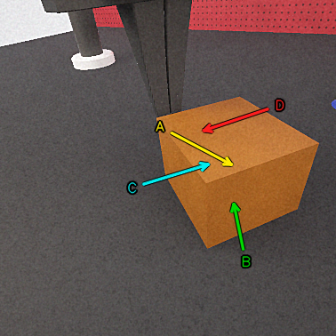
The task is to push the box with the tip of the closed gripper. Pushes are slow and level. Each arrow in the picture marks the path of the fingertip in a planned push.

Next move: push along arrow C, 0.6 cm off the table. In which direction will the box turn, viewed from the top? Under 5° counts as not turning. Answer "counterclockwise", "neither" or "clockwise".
clockwise
